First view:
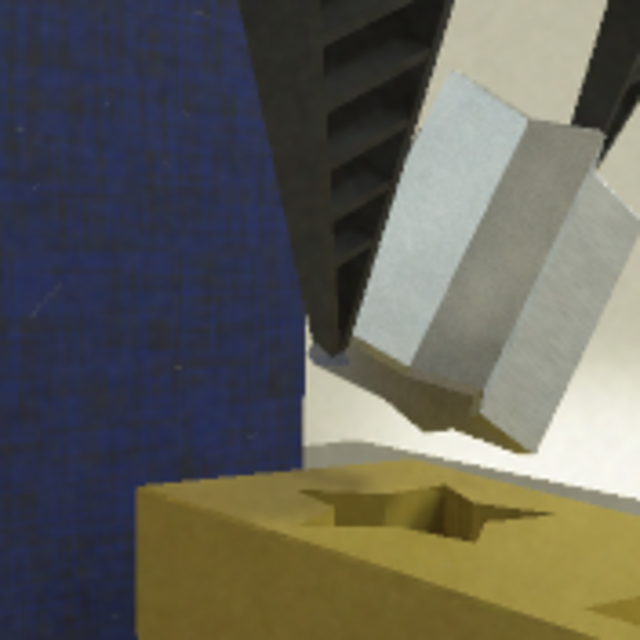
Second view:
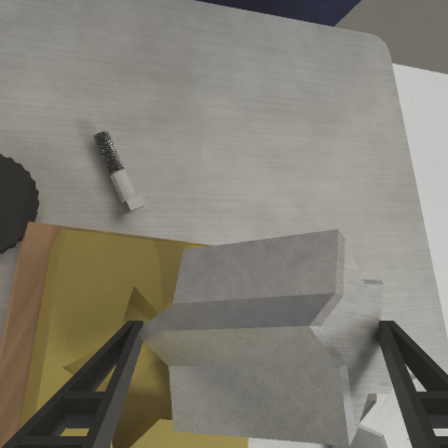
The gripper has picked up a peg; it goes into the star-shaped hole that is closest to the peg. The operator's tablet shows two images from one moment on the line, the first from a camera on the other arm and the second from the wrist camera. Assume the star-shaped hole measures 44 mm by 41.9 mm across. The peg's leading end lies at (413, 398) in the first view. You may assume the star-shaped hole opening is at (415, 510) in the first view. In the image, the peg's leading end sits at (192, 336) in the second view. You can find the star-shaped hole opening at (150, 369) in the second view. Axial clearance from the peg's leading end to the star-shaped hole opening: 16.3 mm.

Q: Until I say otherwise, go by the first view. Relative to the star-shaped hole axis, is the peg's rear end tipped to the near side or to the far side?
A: far side
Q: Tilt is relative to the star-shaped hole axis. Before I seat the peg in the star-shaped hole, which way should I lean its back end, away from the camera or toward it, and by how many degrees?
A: Toward the camera, by 23 degrees.
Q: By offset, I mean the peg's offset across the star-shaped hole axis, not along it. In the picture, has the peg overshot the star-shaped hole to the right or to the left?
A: It has overshot to the left.
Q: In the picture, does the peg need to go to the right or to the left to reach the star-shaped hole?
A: It needs to go to the right.
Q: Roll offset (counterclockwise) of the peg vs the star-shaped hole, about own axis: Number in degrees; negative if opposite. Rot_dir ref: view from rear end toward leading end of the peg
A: 2
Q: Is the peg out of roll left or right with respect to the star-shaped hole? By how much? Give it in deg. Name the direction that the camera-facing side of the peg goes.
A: right, 2°
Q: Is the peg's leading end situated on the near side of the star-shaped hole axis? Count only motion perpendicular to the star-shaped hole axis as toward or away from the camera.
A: no
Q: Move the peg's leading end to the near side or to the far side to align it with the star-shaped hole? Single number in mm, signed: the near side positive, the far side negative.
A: 10
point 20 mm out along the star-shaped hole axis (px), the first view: (420, 383)
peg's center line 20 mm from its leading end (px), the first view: (465, 291)
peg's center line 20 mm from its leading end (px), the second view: (257, 334)
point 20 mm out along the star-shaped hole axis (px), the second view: (172, 370)
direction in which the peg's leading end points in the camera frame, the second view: [-0.84, 0.19, 0.50]
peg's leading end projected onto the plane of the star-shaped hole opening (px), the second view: (174, 338)
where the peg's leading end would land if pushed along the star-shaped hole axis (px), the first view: (409, 497)
